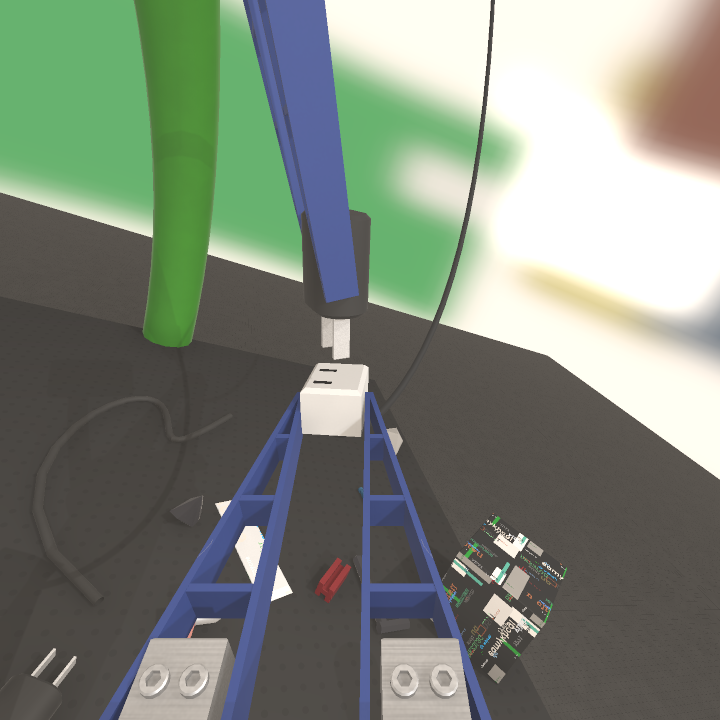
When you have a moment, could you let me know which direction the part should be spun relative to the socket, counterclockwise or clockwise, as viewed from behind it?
Clockwise
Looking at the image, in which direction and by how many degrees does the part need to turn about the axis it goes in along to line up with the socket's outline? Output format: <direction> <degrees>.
clockwise 29.7
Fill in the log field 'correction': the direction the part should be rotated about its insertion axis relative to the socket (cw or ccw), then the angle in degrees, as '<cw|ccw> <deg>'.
cw 29.7
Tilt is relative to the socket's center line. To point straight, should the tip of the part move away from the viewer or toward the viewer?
toward
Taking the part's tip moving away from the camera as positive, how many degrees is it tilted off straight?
3.7°
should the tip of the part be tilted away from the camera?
no
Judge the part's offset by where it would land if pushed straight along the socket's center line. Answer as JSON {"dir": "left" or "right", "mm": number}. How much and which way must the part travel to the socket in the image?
{"dir": "left", "mm": 4}
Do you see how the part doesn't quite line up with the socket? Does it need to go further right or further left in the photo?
It needs to go further left.
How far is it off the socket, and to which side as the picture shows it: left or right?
4 mm to the right
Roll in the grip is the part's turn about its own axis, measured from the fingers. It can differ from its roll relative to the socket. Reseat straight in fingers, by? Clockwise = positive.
+10.3°
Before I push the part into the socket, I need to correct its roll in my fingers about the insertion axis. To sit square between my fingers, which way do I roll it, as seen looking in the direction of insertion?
Clockwise
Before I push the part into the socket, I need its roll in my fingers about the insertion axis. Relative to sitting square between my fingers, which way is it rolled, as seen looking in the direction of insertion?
Counterclockwise
